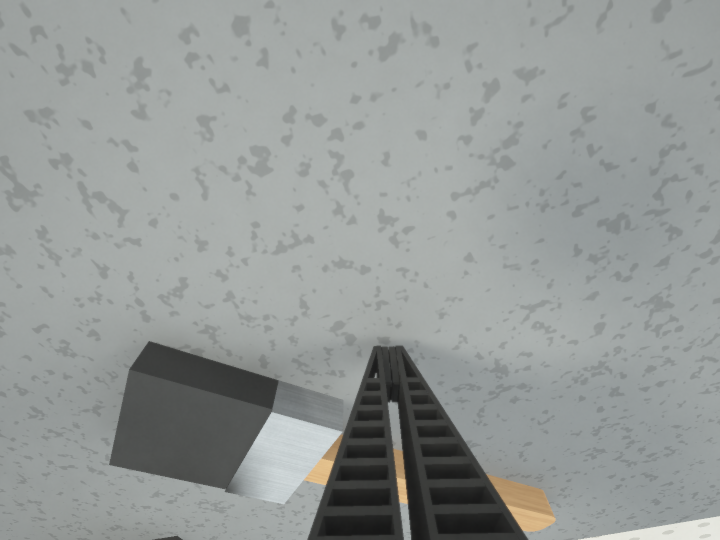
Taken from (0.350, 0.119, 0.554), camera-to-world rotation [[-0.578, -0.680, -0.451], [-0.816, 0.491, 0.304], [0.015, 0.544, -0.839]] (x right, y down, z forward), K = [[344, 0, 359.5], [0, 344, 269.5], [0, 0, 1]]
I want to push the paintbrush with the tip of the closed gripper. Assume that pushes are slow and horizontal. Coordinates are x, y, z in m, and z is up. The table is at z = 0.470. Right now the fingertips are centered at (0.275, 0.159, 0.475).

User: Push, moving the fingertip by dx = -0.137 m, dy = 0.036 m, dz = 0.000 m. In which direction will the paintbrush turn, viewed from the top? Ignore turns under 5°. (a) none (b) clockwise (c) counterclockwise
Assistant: b

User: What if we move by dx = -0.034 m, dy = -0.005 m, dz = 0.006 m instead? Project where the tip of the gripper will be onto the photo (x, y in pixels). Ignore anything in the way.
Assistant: (454, 418)
